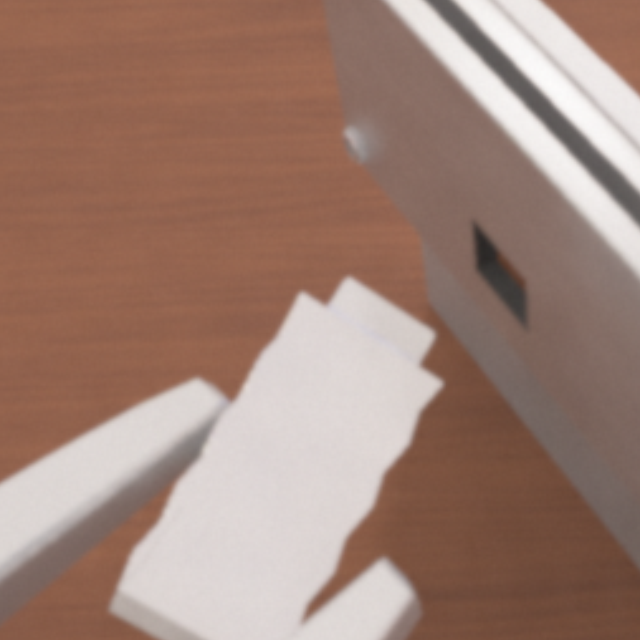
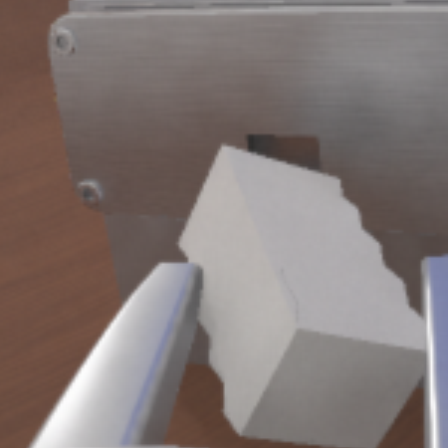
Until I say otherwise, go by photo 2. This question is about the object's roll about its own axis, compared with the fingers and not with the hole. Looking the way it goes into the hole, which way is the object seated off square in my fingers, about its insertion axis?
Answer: Clockwise
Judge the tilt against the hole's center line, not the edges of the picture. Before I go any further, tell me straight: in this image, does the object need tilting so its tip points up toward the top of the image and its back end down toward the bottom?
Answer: No
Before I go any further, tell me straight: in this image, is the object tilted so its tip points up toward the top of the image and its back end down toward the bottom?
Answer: Yes
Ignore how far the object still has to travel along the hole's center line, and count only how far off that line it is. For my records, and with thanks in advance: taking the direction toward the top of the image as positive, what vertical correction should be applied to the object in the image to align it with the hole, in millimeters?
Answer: -3 mm
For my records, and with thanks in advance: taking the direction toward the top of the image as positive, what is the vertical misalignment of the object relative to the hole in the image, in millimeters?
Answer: +3 mm
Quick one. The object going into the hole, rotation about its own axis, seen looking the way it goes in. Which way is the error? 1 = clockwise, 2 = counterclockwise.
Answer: 1
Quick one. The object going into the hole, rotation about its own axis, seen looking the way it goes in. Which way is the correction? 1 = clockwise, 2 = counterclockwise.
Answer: 2
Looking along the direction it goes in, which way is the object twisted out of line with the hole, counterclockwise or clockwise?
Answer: It's twisted 30° clockwise out of line.
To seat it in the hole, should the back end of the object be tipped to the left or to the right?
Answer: left
